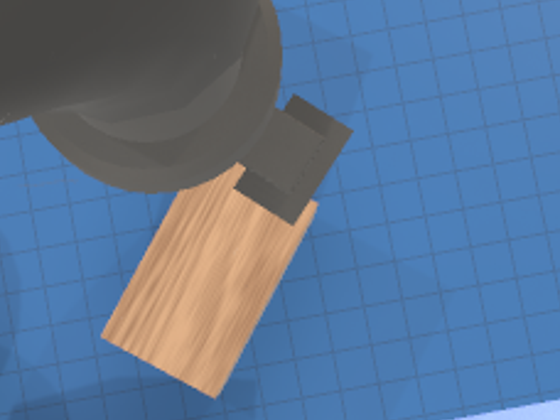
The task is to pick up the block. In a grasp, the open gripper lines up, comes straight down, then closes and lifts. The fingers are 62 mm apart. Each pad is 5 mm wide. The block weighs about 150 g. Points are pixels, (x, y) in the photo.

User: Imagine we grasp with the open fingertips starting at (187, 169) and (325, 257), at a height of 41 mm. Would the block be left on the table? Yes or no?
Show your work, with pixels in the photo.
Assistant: Way in: clear.
The fingers overlap it by 29 mm from their tips.
Width at the pads: 46 mm
Once gripped, the pads press on it head-on.
Weight: about 150 g
Center of mass: (212, 274), 28 mm horizontally from the middle of where it's gripped
The pads can hold that.
Answer: No
